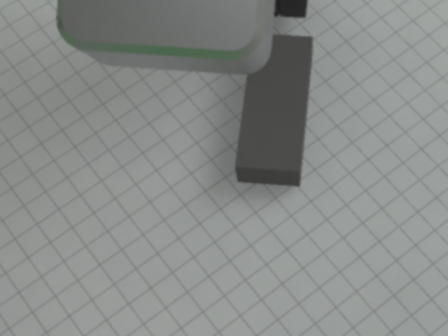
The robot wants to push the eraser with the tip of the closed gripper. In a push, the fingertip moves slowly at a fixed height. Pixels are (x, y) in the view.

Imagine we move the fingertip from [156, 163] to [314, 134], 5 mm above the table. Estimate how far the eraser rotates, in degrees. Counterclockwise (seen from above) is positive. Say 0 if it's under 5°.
58
